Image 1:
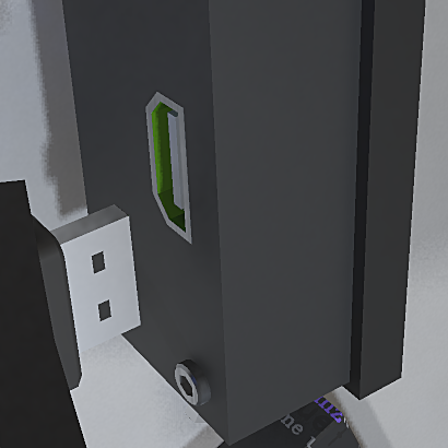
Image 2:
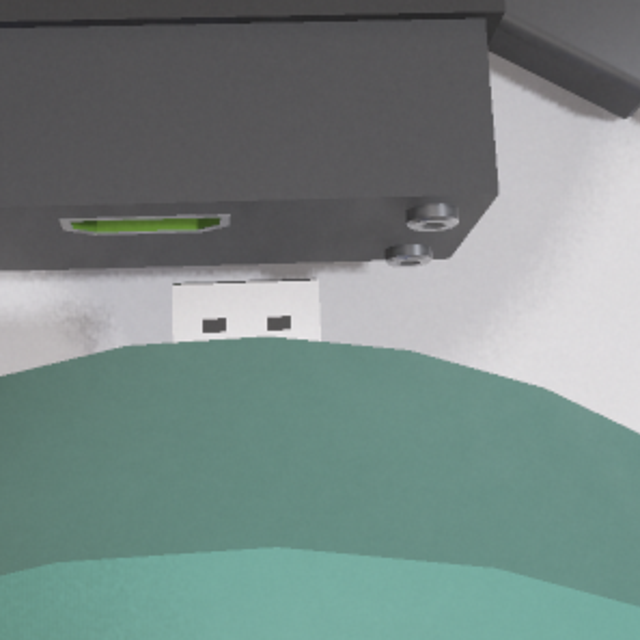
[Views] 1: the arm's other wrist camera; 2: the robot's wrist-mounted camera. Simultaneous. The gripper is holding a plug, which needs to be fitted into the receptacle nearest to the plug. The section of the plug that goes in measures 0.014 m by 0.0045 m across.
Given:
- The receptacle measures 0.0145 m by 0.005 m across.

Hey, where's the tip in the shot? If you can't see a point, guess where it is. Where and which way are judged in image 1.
(125, 260)

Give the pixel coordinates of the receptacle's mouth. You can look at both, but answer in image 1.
(168, 164)

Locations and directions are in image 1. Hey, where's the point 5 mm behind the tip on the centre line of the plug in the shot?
(84, 278)

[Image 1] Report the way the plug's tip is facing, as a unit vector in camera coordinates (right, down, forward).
[0.89, -0.32, 0.33]

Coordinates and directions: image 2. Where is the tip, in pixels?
(245, 284)

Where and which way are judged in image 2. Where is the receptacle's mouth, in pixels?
(146, 225)

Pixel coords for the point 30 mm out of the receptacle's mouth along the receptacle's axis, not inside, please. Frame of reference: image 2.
(151, 539)

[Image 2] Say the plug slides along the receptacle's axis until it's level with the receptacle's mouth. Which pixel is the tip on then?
(242, 222)

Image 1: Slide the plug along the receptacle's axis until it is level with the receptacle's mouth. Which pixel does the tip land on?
(174, 239)

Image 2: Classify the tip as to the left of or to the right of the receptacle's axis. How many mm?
right, 9.5 mm

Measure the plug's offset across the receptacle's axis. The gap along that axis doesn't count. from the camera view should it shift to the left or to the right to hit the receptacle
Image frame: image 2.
to the left

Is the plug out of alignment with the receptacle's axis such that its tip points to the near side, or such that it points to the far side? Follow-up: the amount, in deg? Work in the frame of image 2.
0 deg

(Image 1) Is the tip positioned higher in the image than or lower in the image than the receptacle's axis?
lower
